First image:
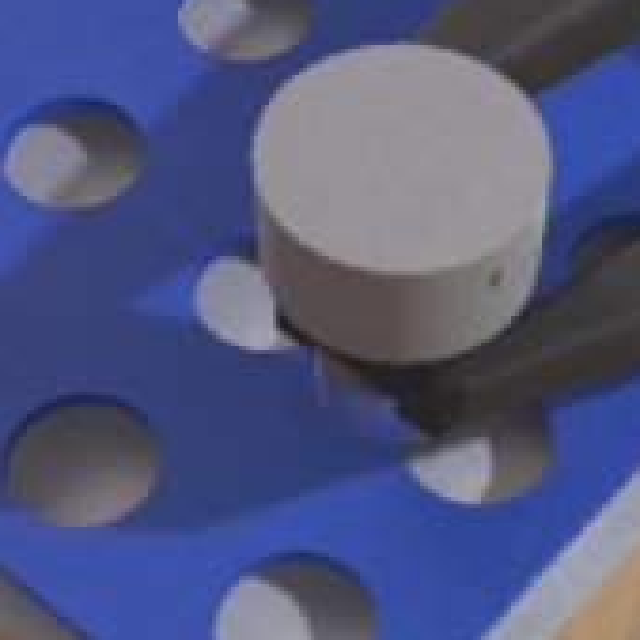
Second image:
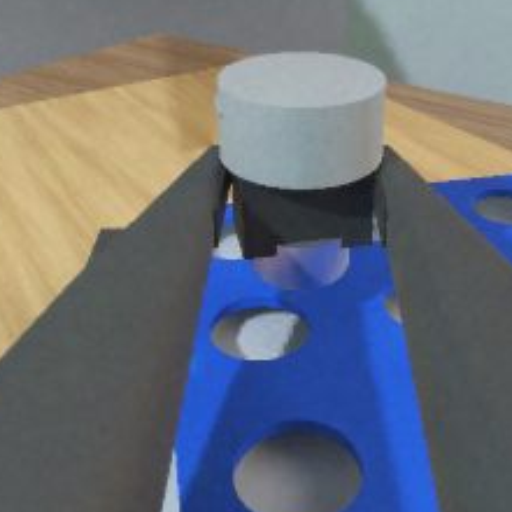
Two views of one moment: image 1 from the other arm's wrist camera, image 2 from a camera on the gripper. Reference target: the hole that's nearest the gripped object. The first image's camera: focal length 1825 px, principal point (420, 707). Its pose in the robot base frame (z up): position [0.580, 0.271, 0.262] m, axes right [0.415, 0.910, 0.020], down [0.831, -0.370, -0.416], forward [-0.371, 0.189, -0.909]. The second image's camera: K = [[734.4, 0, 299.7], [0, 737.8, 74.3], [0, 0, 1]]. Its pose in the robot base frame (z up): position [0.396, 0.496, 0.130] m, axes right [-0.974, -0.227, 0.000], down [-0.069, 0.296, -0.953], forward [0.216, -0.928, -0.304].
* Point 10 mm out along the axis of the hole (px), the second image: (259, 290)
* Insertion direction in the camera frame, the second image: [0.00, 0.95, 0.30]
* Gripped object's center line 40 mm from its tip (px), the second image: (301, 113)
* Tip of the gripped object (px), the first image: (395, 379)
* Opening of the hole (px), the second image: (259, 326)
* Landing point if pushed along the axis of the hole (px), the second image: (300, 304)
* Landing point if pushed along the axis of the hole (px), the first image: (394, 424)
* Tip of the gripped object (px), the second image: (300, 262)
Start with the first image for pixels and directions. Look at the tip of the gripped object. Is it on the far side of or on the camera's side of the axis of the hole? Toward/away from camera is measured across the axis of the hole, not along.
Far side
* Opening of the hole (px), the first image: (477, 437)
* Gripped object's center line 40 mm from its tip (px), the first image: (400, 202)
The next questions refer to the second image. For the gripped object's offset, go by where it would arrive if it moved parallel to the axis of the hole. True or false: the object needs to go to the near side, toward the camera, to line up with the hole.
True
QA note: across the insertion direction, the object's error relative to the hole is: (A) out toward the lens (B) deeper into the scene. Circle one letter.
B
